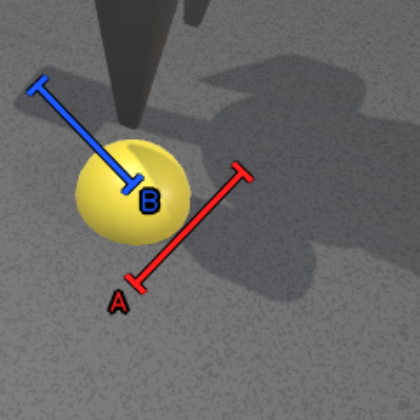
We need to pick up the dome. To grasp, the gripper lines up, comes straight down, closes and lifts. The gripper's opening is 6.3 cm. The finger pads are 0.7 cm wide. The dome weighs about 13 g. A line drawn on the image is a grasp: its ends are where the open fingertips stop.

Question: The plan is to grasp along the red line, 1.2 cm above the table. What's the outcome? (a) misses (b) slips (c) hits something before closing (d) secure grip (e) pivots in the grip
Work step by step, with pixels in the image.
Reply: Open fingertips: (135, 283) and (242, 172)
Way in: clear.
Between the pads: nothing. They close 0.6 cm to the side of it.
Answer: a
